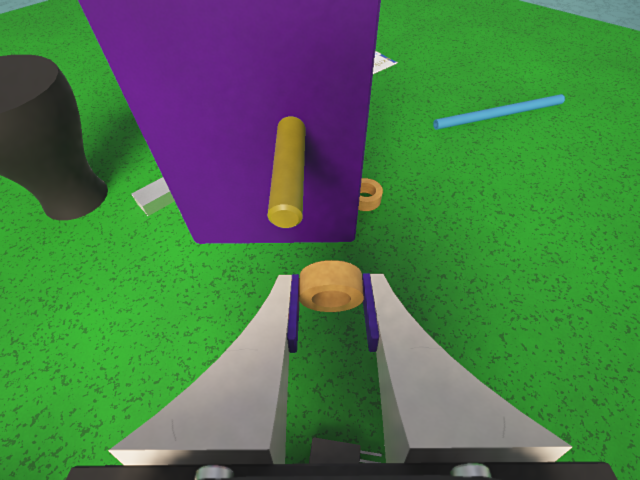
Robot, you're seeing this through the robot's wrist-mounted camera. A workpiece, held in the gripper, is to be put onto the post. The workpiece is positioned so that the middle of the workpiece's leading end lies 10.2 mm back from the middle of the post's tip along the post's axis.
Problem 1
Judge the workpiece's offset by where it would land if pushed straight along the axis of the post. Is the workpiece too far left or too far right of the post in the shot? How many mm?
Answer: Right, 13.1 mm
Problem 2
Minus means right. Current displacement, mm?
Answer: -13.1 mm
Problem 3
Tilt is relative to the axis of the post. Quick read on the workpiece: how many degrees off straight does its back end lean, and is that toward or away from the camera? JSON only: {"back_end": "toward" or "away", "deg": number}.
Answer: {"back_end": "away", "deg": 3.6}
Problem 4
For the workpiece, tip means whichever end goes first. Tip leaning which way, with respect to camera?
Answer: Toward the camera.
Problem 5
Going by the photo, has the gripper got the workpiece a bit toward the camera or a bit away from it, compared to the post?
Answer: A bit away from the camera, 12.3 mm.
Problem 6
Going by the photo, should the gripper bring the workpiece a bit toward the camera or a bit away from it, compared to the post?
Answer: A bit toward the camera, 12.3 mm.
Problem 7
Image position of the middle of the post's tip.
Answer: (284, 219)
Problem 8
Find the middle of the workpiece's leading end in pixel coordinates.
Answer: (330, 275)
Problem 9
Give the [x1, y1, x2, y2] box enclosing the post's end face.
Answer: [271, 210, 298, 227]
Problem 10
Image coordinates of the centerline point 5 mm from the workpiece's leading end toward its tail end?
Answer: (331, 291)
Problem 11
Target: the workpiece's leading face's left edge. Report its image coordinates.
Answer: (299, 275)
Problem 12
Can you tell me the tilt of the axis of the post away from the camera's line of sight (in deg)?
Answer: 49.2°
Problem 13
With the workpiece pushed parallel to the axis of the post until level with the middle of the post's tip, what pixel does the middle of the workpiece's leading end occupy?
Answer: (329, 246)
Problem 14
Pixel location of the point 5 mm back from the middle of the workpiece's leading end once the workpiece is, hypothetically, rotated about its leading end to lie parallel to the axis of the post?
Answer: (331, 291)
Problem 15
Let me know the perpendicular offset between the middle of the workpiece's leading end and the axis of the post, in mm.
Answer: 17.9 mm
